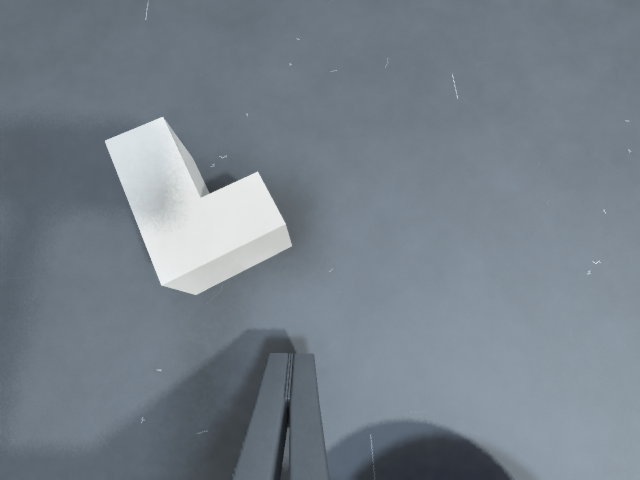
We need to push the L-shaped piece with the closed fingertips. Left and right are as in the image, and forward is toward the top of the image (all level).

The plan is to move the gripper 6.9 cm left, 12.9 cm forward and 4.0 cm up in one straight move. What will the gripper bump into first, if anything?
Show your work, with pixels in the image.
Path of the gripper's tip: [292, 368] to [123, 40]
Height above the table: 1.3 cm to 5.3 cm
After 4.3 cm, a finger hits the L-shaped piece at [219, 258].
Answer: The L-shaped piece

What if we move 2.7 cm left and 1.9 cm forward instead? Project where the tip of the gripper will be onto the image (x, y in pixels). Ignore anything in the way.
[231, 322]

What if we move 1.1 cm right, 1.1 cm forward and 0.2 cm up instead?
[319, 340]

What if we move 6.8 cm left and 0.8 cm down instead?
[139, 366]
